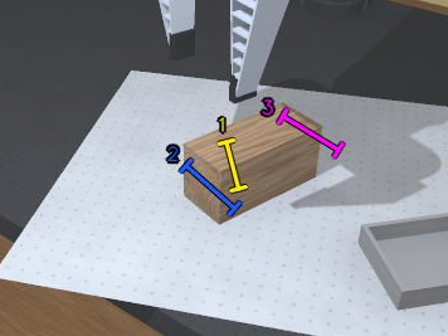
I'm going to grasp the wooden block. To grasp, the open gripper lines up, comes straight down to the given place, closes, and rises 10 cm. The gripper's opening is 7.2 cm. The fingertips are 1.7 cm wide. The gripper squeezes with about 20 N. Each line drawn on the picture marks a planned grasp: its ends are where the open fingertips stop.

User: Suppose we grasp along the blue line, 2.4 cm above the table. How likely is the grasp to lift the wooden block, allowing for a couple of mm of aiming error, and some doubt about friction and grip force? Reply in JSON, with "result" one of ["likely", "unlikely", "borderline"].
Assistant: {"result": "likely"}
